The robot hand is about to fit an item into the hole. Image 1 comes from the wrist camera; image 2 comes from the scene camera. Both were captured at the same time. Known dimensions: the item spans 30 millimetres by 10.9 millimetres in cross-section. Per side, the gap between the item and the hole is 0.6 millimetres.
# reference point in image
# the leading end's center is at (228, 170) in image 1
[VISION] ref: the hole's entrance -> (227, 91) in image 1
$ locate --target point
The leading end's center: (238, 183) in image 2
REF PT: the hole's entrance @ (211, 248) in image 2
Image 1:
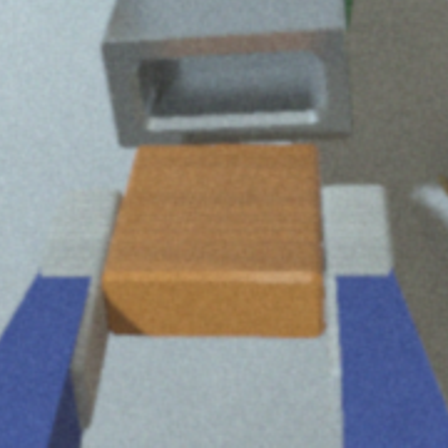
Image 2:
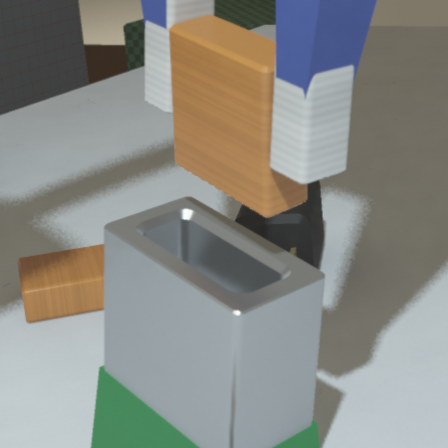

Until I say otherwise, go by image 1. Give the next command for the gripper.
Tilt the item's tail end 4 degrees away from the camera, pivoting on its leading end. Roll it 3 degrees counterclockwise, as seen from its tail end. Move the item 1.6 mm left and 6.6 mm toward the camera. Then guide it straight in.
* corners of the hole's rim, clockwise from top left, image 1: (134, 66), (315, 56), (320, 115), (144, 124)
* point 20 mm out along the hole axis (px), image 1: (218, 169)
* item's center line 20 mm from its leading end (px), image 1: (218, 255)
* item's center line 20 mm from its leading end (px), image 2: (237, 90)
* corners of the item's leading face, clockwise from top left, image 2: (178, 165), (213, 151), (304, 202), (267, 218)
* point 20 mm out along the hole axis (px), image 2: (215, 156)
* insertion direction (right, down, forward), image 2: [-0.05, 0.92, 0.38]
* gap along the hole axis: 12.2 mm
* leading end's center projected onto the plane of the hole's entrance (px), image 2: (236, 237)
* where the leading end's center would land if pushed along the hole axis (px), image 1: (233, 123)

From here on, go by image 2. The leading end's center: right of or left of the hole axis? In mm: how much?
4.8 mm right

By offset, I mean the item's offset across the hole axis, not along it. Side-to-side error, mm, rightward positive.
4.8 mm
